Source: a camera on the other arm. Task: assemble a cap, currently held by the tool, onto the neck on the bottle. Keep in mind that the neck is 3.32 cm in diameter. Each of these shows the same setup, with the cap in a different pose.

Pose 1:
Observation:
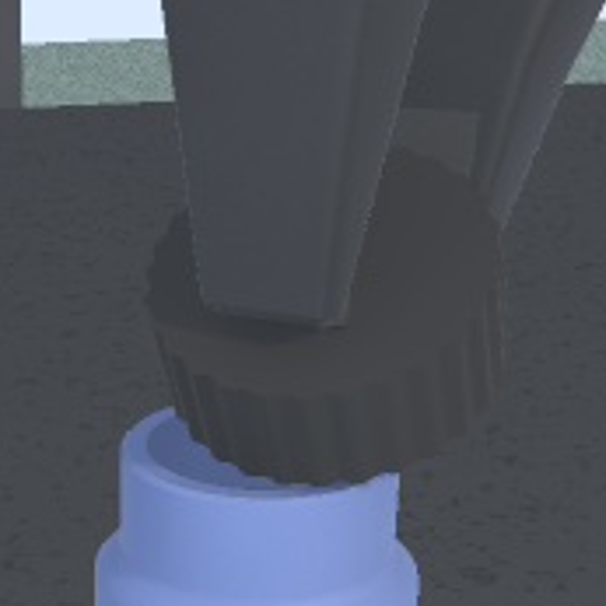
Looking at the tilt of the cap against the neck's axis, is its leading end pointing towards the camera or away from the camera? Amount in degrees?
Away, 28°
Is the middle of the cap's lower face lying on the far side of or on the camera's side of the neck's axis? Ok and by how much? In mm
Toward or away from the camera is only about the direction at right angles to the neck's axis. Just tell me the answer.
Far side, 2.8 mm
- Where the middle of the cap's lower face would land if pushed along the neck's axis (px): (330, 437)
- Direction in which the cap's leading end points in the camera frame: [0.26, 0.59, 0.76]

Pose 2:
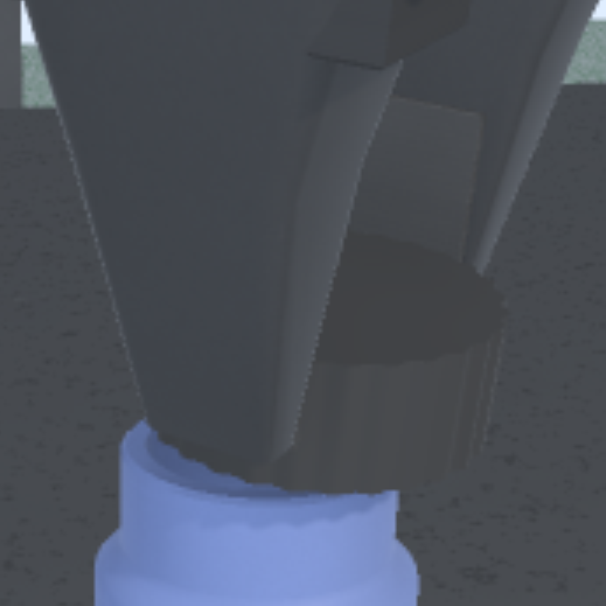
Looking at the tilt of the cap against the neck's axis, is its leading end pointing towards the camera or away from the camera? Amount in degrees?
Away, 4°
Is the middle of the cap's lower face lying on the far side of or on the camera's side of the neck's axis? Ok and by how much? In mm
Camera's side, 4.2 mm
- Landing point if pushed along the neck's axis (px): (309, 459)
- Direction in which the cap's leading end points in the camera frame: [-0.02, 0.86, 0.51]

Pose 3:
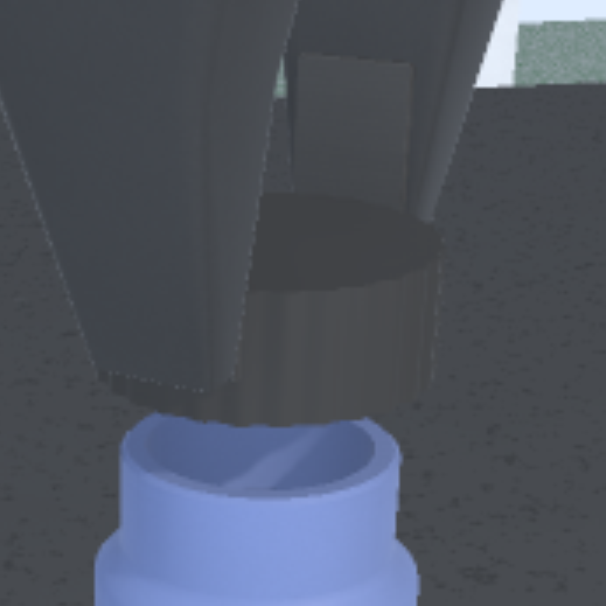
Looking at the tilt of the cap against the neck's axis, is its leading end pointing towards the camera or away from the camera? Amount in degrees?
0°
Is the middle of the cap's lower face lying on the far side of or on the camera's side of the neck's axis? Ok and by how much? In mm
0.0 mm
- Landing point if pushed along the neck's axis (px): (259, 444)
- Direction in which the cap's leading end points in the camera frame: [0.03, 0.90, 0.44]

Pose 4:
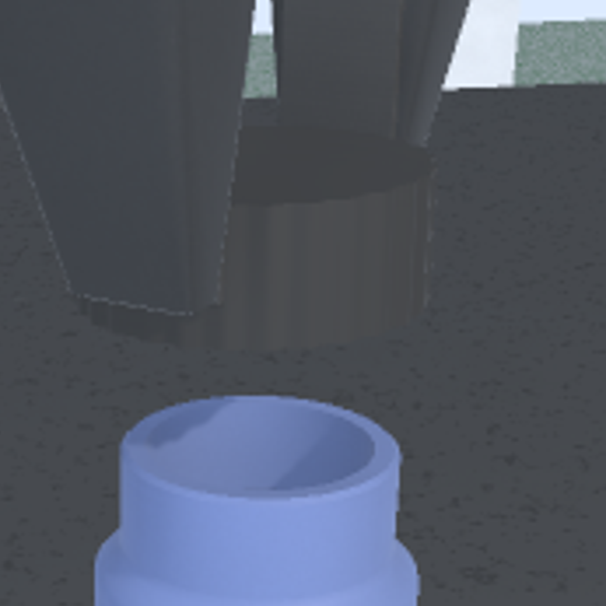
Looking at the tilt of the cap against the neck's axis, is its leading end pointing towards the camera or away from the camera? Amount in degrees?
Towards, 2°
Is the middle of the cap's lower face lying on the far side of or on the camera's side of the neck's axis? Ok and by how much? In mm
Camera's side, 4.6 mm
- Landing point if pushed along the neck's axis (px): (243, 458)
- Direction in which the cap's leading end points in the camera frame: [0.04, 0.91, 0.41]

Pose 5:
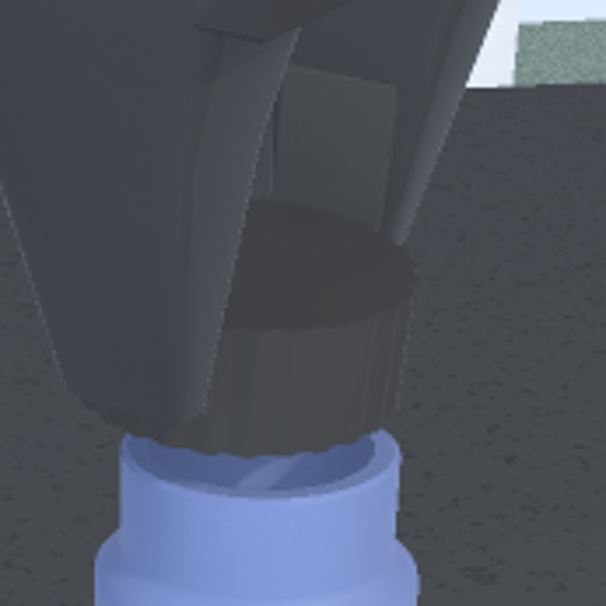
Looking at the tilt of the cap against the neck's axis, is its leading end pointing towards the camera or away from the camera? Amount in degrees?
Away, 5°
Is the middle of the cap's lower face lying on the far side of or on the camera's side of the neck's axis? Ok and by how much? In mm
Far side, 1.5 mm
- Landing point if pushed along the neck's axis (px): (230, 438)
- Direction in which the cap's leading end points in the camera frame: [-0.02, 0.85, 0.52]

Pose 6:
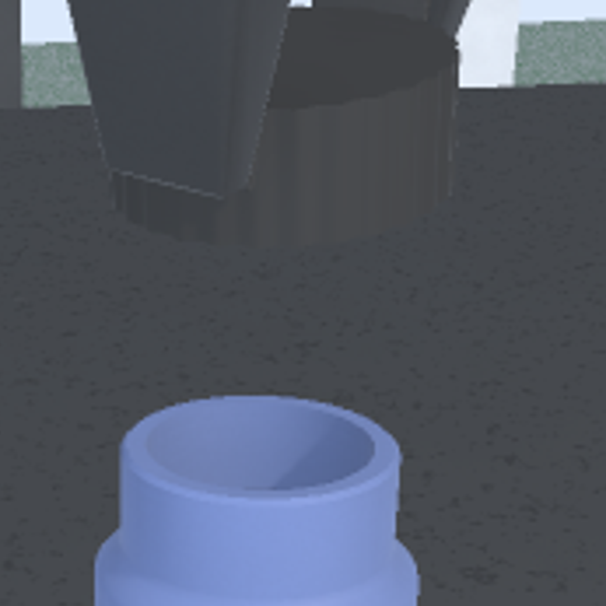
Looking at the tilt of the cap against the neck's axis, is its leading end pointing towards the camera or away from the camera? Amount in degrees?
Away, 5°
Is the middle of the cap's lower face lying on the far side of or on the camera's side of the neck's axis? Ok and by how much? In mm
Far side, 8.2 mm
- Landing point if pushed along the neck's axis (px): (269, 418)
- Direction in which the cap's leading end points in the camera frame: [0.09, 0.85, 0.51]

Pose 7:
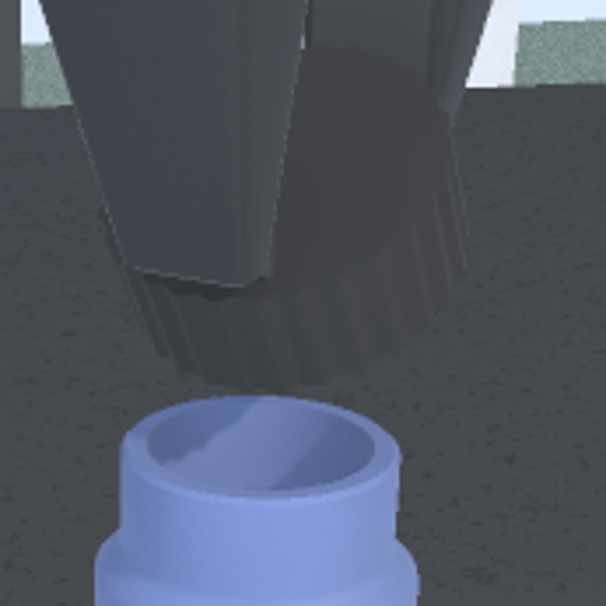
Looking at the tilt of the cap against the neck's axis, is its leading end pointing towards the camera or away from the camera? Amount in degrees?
Away, 29°
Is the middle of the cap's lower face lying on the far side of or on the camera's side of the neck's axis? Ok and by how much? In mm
Far side, 5.9 mm
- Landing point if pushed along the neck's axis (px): (288, 426)
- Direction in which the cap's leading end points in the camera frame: [0.32, 0.57, 0.76]

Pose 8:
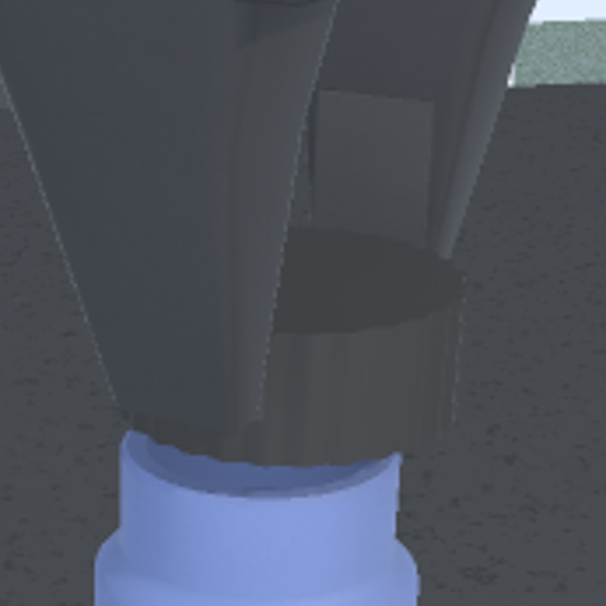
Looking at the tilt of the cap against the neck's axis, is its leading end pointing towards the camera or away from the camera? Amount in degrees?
0°
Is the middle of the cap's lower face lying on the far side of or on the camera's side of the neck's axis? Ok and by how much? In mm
Camera's side, 1.0 mm
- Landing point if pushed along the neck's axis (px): (281, 447)
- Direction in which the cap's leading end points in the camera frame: [0.03, 0.90, 0.44]
